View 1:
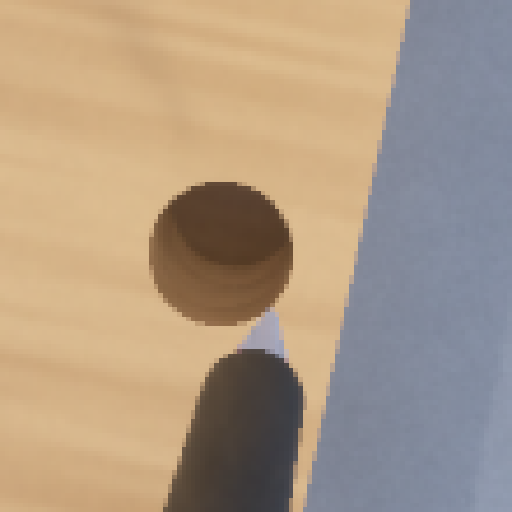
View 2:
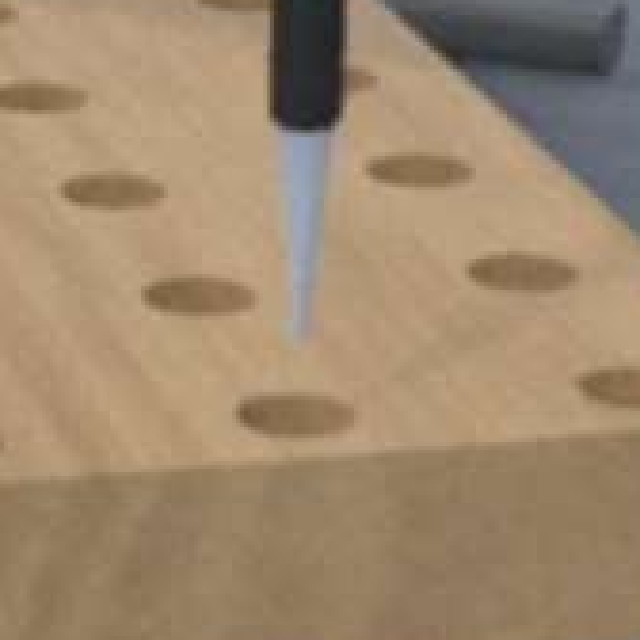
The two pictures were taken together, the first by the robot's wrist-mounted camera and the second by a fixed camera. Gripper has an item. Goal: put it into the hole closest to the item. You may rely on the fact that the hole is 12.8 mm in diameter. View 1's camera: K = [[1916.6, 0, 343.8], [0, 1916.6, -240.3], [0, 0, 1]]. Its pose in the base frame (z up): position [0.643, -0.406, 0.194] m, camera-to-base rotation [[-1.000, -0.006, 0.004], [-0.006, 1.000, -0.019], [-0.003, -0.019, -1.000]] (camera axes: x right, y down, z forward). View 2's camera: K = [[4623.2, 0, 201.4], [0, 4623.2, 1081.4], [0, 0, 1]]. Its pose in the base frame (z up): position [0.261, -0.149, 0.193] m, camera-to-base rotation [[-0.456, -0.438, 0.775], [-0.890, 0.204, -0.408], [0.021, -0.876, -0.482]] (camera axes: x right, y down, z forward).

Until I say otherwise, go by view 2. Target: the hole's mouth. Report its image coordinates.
(296, 415)

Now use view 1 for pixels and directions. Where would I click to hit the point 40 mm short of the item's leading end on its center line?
(233, 487)

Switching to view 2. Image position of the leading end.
(298, 337)

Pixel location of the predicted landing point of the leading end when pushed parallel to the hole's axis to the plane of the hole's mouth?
(295, 434)

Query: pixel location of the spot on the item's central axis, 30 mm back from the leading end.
(307, 41)

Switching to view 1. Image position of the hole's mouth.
(221, 253)

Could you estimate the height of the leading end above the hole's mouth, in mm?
10.4 mm

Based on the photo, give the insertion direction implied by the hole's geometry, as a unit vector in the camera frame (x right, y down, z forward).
[0.00, 0.02, 1.00]

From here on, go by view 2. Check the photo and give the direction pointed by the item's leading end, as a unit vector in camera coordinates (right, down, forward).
[-0.02, 0.88, 0.47]

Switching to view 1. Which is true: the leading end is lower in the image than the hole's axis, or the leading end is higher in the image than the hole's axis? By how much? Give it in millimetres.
lower, 2.7 mm

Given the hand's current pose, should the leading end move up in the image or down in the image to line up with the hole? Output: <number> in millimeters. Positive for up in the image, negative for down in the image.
2.7

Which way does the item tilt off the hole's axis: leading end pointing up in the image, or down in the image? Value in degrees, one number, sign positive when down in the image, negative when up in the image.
0

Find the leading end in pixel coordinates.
(270, 316)

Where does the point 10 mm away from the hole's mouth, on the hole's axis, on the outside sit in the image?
(212, 282)

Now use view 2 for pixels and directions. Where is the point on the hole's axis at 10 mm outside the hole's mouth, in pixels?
(299, 322)

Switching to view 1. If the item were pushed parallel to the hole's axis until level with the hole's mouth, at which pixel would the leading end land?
(275, 285)

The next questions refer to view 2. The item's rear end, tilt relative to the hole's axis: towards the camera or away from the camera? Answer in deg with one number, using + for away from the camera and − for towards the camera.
1
